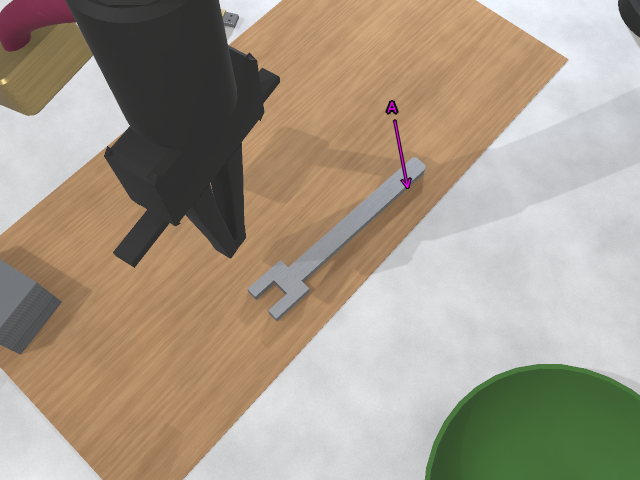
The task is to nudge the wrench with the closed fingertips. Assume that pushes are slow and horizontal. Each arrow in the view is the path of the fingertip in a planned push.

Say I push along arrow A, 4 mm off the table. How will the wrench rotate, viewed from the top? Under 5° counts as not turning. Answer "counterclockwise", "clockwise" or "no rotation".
clockwise
